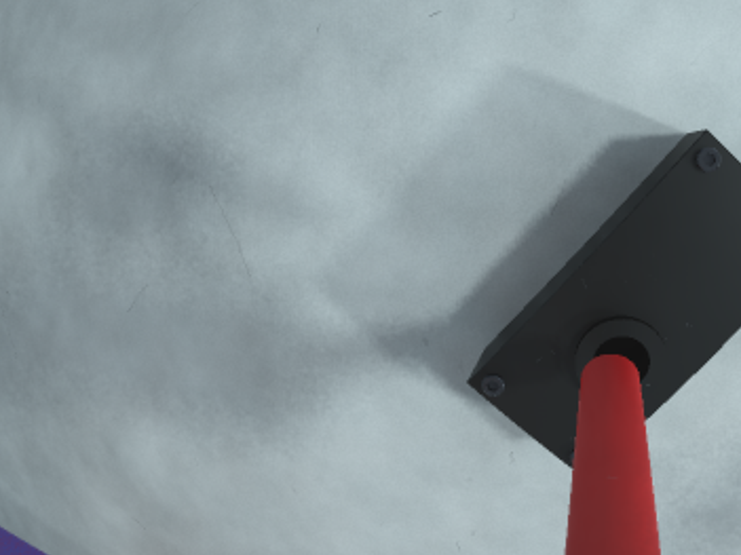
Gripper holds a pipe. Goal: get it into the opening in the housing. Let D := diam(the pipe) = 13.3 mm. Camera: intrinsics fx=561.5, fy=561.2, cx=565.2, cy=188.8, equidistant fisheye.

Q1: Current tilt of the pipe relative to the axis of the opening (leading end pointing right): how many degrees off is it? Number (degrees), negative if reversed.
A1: +2
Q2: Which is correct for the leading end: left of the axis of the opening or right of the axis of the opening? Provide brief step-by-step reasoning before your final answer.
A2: Leading end at [610, 380], opening at [621, 363]
Gap along the axis ≈ 17.7 mm
Pushed straight in, it lands at [607, 353]
Its miss has a component of 12.3 px left
Scale that way ≈ 3.87 px/mm
Offset = 12.3 / 3.87 = 3.2 mm
=> left
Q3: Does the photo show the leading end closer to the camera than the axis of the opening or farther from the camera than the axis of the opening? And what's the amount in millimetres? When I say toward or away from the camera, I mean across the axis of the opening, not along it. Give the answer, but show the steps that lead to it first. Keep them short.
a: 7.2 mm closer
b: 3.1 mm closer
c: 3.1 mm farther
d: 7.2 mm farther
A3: Leading end at [610, 380], opening at [621, 363]
Gap along the axis ≈ 17.7 mm
Pushed straight in, it lands at [607, 353]
Its miss has a component of 10.9 px closer to the camera
Scale that way ≈ 3.56 px/mm
Offset = 10.9 / 3.56 = 3.1 mm
=> b
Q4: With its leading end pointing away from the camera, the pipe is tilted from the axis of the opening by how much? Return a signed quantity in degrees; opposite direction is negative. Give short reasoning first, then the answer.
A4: Leading end at [610, 380]
50 mm back along its center line: [612, 525]
If it were straight, that would be at [620, 507]
The difference has a component of 16.9 px farther from the camera
At about 5.11 px/mm, that's 16.9 / 5.11 = 3.3 mm
Its rear end leans asin(3.3 / 50) = 4° that way, so its leading end points closer to the camera
=> -4
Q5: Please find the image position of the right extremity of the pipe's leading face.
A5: [639, 376]
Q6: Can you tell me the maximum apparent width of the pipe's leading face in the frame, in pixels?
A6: 58 px
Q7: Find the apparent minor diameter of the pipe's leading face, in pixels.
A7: 51 px
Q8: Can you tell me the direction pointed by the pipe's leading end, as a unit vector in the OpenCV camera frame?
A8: [0.06, -0.13, 0.99]
